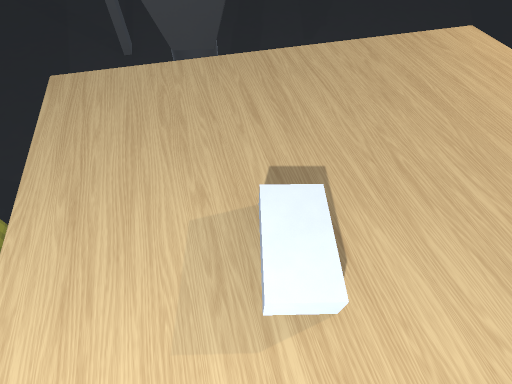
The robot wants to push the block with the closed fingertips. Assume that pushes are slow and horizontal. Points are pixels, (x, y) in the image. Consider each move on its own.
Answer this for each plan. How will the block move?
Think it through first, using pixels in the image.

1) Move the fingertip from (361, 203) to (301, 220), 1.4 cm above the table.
Center of mass: (295, 244)
Looking along the push, its line passes 2.1 cm right of the center of mass.
Pushing on the right turns it counterclockwise.
Answer: It slides, and turns counterclockwise by about 20° (seen from above).

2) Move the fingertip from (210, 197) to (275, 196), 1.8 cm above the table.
Center of mass: (295, 244)
Looking along the push, its line passes 4.9 cm left of the center of mass.
Pushing on the left turns it clockwise.
Answer: It slides, and turns clockwise by about 20° (seen from above).

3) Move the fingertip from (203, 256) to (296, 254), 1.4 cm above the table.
Center of mass: (295, 244)
Looking along the push, its line passes 0.9 cm right of the center of mass.
Pushing on the right turns it counterclockwise.
Answer: It slides, and turns counterclockwise by about 10° (seen from above).
